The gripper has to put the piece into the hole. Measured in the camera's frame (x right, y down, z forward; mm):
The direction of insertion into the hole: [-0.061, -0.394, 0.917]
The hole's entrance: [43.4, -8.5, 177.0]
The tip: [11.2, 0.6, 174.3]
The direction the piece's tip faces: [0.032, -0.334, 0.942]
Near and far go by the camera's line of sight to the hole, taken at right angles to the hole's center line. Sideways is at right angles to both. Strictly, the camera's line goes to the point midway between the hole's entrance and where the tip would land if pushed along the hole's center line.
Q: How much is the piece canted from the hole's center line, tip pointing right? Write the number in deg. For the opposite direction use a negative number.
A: 3

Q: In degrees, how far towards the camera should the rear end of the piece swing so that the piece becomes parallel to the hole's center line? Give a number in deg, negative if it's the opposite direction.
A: -6

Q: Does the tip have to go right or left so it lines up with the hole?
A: Right
